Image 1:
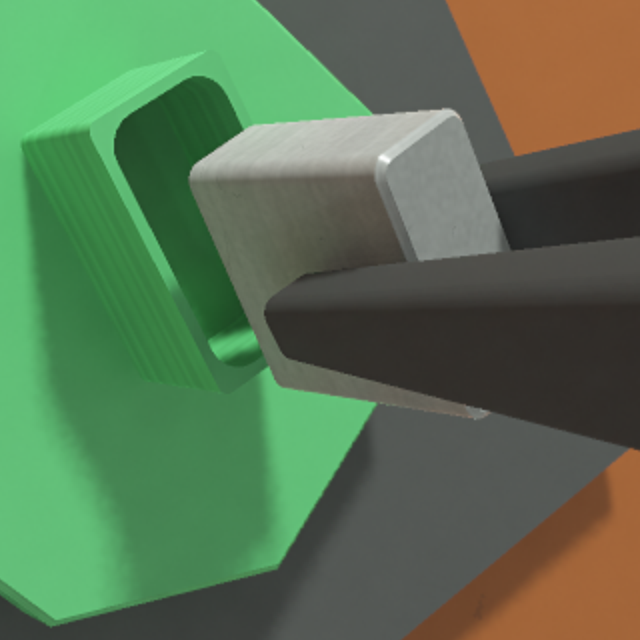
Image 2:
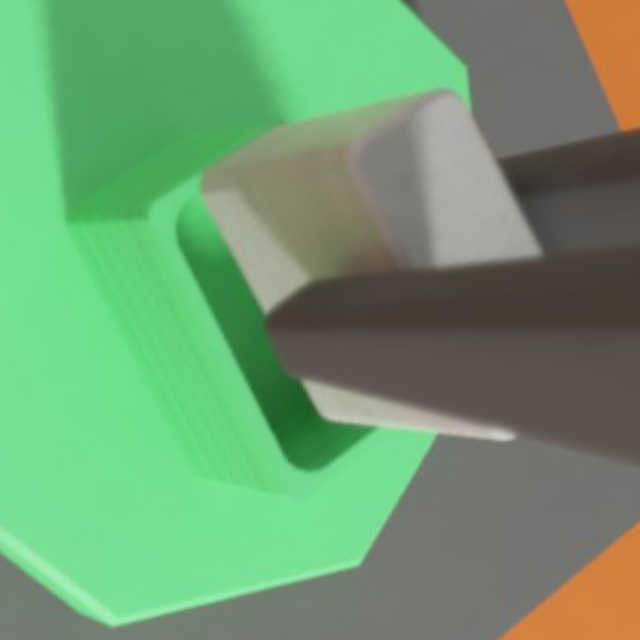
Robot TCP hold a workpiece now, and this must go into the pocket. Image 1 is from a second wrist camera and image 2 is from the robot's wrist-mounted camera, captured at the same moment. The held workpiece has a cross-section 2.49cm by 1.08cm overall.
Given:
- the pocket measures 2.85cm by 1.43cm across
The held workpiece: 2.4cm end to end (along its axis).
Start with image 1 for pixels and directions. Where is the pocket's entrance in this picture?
(219, 222)
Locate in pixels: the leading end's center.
(267, 258)
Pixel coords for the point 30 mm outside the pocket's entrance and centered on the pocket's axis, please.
(430, 212)
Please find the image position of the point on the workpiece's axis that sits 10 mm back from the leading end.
(342, 261)
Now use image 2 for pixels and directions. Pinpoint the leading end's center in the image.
(305, 273)
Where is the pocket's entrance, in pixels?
(290, 312)
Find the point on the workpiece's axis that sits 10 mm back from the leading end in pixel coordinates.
(369, 269)
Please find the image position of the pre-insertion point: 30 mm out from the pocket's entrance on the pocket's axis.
(541, 323)
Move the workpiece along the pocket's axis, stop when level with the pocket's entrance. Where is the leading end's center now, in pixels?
(270, 273)
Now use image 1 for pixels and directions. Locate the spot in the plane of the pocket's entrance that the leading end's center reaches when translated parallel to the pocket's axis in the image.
(237, 258)
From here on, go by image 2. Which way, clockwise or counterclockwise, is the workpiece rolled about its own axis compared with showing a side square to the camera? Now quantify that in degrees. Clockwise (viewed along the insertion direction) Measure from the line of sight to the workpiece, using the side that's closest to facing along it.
28° counterclockwise
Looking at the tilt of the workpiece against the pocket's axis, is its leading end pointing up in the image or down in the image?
Down
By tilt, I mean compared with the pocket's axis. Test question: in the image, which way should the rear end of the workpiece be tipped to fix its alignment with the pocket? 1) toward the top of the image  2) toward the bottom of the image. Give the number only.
2
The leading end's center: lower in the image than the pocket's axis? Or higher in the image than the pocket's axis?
Higher
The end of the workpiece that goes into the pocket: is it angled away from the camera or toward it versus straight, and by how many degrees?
Away from the camera, 6°
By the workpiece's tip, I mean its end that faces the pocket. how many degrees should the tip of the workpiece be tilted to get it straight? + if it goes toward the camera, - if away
+6°
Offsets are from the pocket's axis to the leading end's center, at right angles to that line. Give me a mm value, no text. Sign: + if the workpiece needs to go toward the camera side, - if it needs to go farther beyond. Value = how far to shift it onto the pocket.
-2.2
